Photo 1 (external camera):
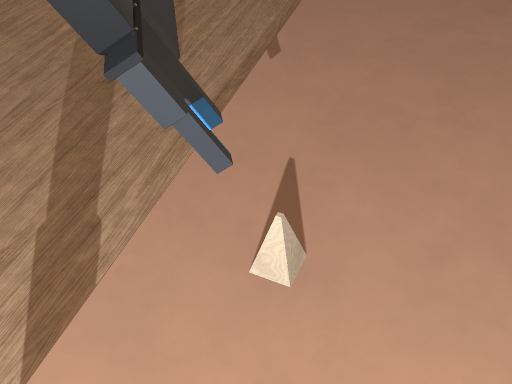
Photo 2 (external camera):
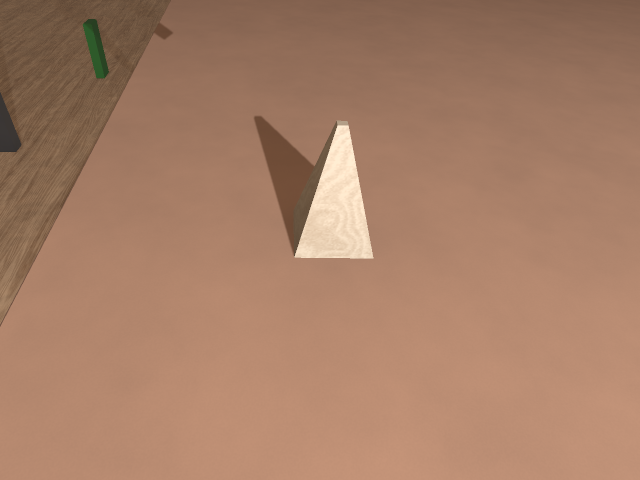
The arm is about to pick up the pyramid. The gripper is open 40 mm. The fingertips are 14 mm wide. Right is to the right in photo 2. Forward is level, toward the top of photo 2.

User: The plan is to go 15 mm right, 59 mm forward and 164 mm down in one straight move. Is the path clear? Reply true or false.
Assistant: false
